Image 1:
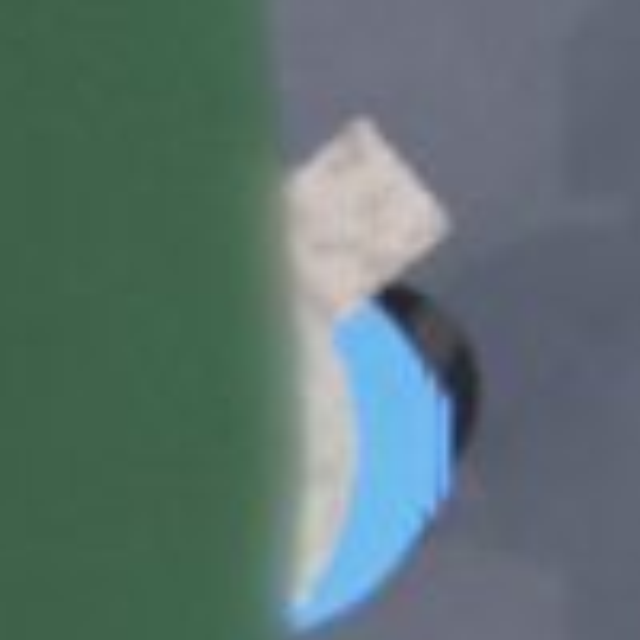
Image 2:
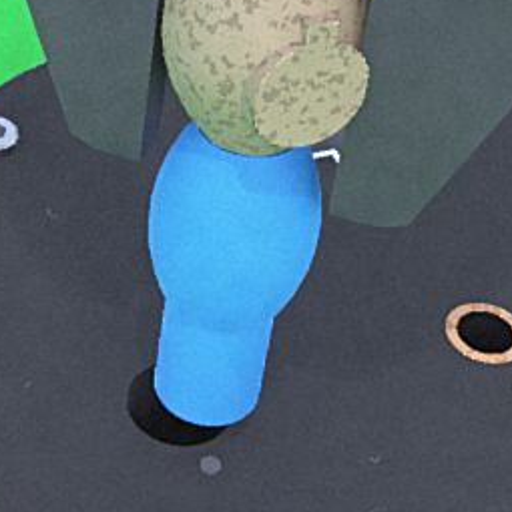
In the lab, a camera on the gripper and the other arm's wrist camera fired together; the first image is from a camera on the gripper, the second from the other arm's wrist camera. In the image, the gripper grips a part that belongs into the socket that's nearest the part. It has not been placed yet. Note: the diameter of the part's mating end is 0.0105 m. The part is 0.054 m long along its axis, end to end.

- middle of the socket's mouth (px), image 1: (371, 392)
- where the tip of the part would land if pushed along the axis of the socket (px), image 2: (202, 411)

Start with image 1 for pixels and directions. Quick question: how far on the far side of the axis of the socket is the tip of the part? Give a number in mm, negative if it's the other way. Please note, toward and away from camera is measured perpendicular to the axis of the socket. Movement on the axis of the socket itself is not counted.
+0.2
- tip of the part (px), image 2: (205, 390)
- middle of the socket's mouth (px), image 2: (179, 403)
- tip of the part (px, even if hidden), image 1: (348, 444)

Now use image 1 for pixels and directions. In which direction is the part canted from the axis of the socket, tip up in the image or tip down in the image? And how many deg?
down, 1°

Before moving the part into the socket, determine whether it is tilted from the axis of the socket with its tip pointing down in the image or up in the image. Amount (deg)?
down, 1°
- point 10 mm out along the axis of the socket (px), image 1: (304, 393)
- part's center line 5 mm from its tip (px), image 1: (326, 444)
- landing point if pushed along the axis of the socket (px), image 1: (371, 443)
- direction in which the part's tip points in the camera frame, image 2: [-0.02, 0.81, 0.59]

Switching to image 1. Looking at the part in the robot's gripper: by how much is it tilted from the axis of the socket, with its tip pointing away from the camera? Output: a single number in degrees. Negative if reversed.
+7
